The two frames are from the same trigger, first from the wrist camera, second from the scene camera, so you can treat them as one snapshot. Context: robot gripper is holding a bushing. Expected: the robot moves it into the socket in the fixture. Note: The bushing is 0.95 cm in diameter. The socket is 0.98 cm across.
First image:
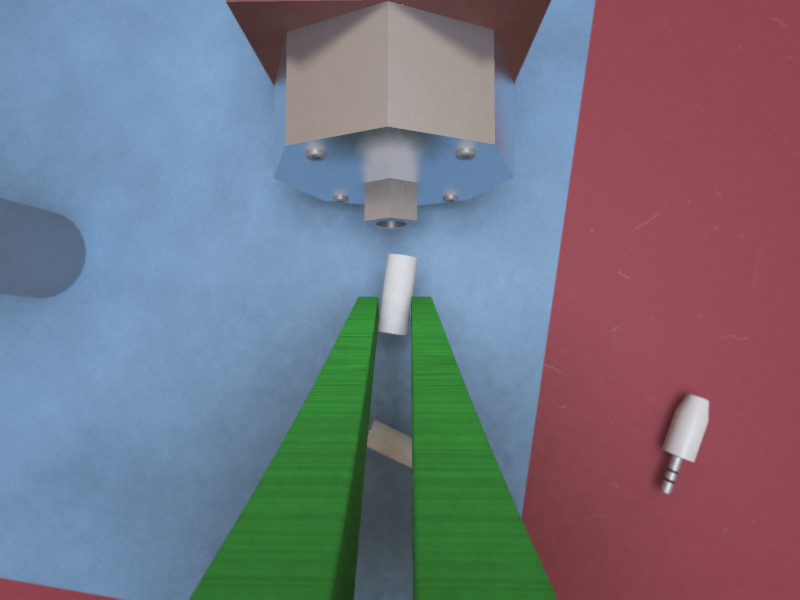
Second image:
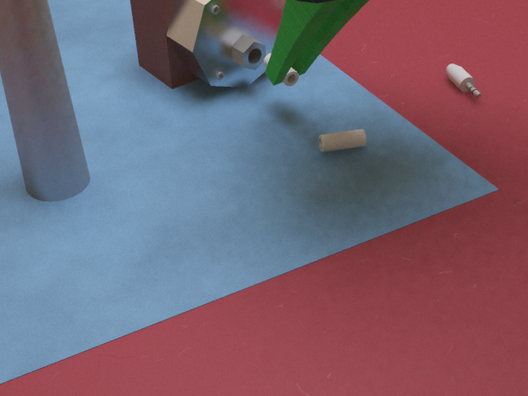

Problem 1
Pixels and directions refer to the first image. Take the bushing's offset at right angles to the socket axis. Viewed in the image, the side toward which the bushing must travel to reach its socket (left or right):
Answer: Left
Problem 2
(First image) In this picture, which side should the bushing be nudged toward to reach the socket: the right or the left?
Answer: It should be nudged toward the left.
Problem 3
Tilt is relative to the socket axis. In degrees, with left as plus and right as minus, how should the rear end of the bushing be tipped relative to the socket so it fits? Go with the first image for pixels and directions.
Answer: -8.0°
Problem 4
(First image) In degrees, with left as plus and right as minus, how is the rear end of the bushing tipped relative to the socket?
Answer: +8.0°
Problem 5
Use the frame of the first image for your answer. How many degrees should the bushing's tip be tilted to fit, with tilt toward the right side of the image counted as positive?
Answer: -8.0°
